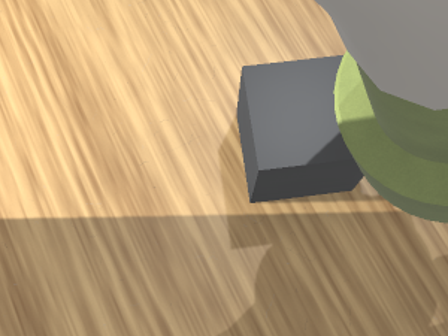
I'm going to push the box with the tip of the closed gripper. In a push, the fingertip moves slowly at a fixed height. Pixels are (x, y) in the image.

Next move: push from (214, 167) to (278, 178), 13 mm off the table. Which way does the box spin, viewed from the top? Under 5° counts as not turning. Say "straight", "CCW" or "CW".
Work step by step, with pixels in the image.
In the image, it goes mostly right.
The center of mass is at (300, 132). Projected to the push's height, it's at (295, 144).
The push's line passes below the center of mass.
Pushing right, below the center of mass, turns it counterclockwise.
Answer: CCW
